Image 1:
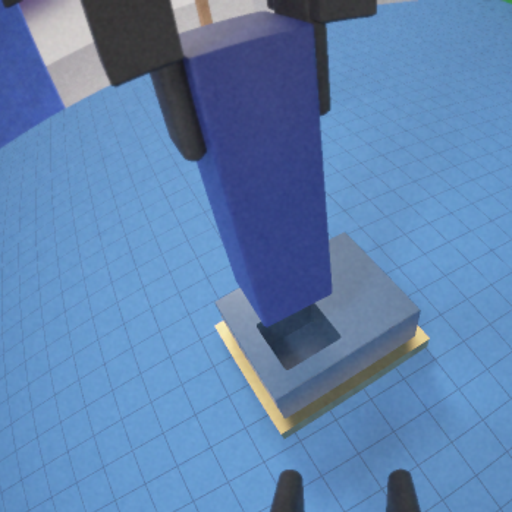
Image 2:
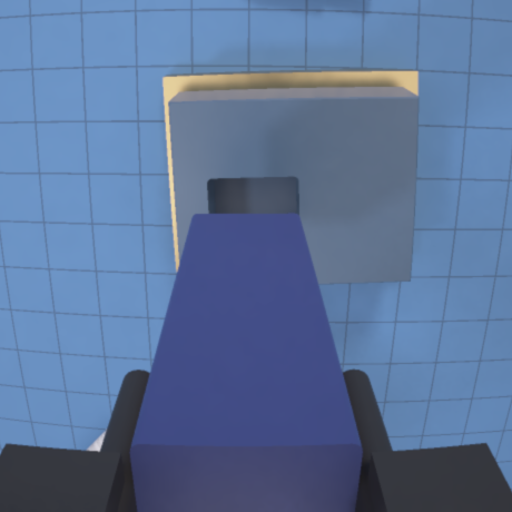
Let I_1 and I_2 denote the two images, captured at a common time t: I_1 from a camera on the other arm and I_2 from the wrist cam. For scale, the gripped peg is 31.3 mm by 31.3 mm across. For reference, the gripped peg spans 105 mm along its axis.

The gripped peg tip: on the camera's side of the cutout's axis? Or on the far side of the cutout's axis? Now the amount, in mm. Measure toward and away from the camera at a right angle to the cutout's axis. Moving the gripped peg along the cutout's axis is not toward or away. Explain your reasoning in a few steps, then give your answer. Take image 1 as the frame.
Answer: Image 1: leading end at (282, 285), cutout at (297, 331)
Image 2: leading end at (246, 264), cutout at (254, 221)
Let g be the gap along the axis, d the offset away from image 1's camera, and s the offset to the right in image 1
s ≈ -1.4 mm
In image 1 it looks 20.2 mm out along the axis: 0.53 g + 0.85 d + 0.01 s = 20.2
In image 2 it looks 12.9 mm out along the axis: 0.33 g - 0.92 d + 0.21 s = 12.9
Solving: g = 38.8 mm, d = -0.4 mm
=> camera's side, 0.4 mm
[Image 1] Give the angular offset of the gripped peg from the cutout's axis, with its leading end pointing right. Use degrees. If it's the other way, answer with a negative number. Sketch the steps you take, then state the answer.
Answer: Leading end at (282, 285)
50 mm back along its center line: (261, 189)
If it were straight, that would be at (258, 193)
The difference has a component of 3.9 px right
At about 3.07 px/mm, that's 3.9 / 3.07 = 1.3 mm
Its rear end leans asin(1.3 / 50) = 1° that way, so its leading end points left
=> -1
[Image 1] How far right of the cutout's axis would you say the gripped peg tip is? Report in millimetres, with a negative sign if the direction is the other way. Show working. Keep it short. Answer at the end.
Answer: Leading end at (282, 285), cutout at (297, 331)
Gap along the axis ≈ 38.5 mm
Pushed straight in, it lands at (295, 332)
Its miss has a component of 2.9 px left
Scale that way ≈ 2.02 px/mm
Offset = 2.9 / 2.02 = 1.4 mm
=> -1.4
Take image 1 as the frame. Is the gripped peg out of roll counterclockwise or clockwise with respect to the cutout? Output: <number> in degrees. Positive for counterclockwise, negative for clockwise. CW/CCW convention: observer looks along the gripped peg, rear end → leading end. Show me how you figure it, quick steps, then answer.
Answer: Across its leading end, its midline runs from (249, 302) to (314, 269)
Matched to the cutout, that would run from (249, 302) to (314, 268)
So it's rolled about 2° clockwise
=> -2
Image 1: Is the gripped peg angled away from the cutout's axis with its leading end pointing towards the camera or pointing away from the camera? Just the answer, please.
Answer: towards
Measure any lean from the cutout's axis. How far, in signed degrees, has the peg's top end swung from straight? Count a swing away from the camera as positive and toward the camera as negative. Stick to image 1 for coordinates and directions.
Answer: +2°
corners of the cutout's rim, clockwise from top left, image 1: (255, 325), (308, 294), (342, 337), (286, 371)
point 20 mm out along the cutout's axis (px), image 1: (291, 308)
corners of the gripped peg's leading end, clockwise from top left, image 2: (191, 213), (300, 213), (297, 311), (194, 311)
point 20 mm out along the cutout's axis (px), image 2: (252, 241)
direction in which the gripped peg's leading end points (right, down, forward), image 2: [0.01, -0.26, 0.97]
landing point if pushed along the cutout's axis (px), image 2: (249, 220)
